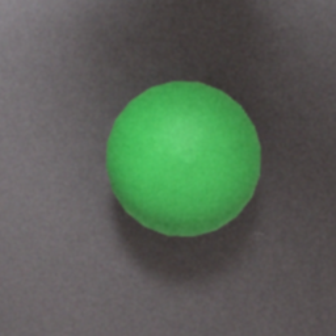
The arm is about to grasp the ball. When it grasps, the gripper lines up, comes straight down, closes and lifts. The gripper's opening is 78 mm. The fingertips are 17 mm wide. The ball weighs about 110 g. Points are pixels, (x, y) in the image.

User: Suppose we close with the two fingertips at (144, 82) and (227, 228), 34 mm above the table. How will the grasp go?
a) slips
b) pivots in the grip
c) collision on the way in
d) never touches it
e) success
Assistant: e
